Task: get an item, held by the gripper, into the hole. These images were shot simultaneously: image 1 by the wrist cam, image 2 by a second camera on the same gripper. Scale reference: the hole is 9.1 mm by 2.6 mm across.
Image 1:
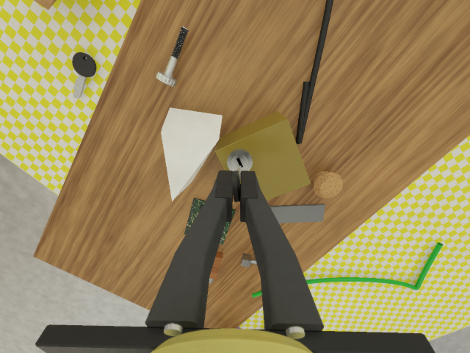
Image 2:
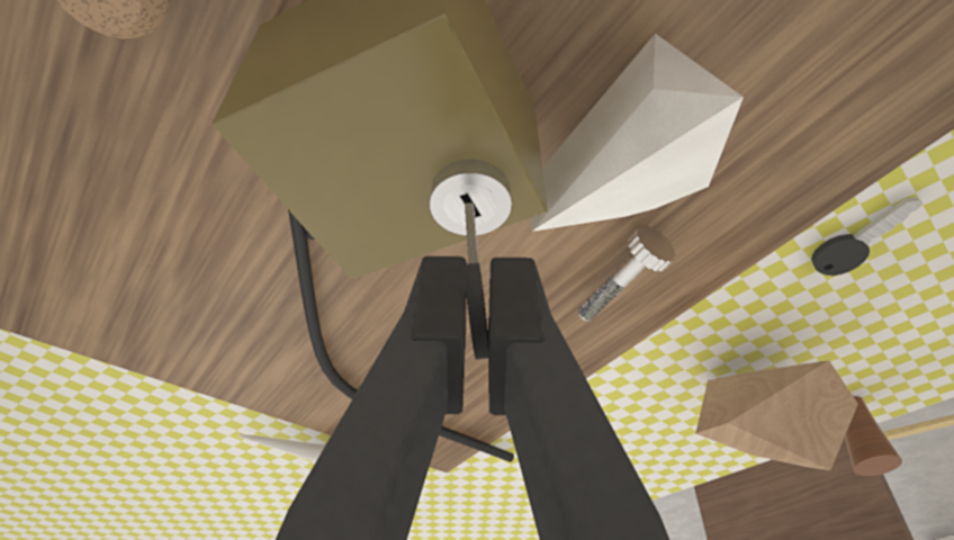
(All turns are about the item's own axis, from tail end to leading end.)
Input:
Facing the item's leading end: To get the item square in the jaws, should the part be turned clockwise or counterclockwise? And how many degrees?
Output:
counterclockwise, 6°
